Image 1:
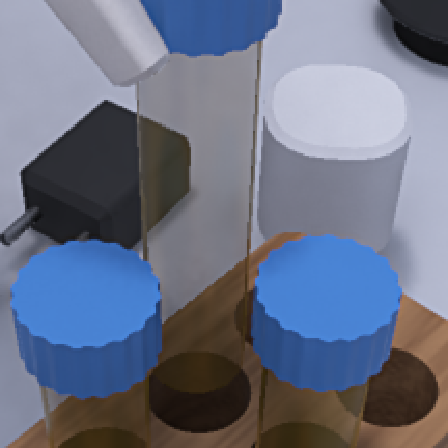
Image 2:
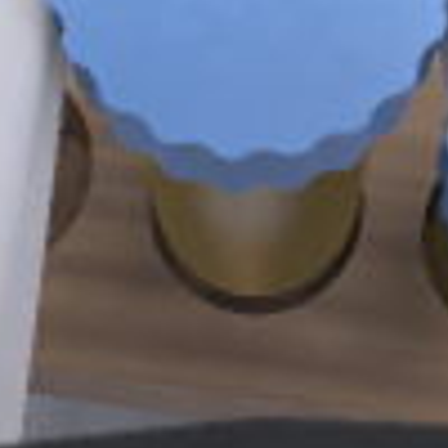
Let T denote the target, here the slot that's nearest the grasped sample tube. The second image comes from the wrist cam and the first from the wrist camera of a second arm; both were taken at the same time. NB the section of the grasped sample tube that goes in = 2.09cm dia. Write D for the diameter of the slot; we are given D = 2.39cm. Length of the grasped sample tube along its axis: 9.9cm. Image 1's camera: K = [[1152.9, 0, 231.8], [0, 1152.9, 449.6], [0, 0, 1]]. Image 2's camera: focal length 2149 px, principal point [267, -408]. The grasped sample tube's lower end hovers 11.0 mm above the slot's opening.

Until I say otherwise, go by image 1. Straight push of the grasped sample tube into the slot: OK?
Yes. It's lined up and straight, so guide it straight in.
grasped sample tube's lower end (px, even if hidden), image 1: [195, 358]
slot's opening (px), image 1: [198, 391]
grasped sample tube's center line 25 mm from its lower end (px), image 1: [196, 277]
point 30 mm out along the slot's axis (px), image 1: [200, 299]
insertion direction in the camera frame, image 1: [-0.03, 0.59, 0.81]
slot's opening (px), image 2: [256, 201]
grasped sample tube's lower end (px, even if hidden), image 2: [256, 193]
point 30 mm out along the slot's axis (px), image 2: [252, 154]
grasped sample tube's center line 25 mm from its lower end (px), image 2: [255, 152]
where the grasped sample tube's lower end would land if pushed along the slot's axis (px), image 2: [257, 209]
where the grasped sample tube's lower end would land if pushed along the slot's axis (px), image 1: [195, 390]
